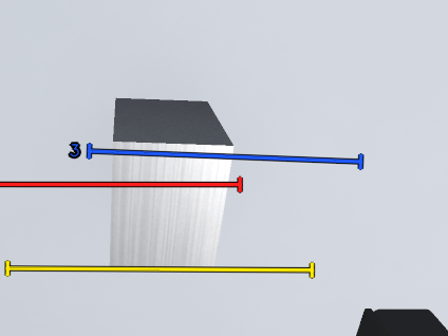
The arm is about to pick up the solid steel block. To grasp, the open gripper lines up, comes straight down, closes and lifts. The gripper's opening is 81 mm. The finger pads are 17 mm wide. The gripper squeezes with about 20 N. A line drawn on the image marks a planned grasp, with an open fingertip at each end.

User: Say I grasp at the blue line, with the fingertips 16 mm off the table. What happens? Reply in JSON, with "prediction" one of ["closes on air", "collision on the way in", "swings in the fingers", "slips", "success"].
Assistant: {"prediction": "success"}
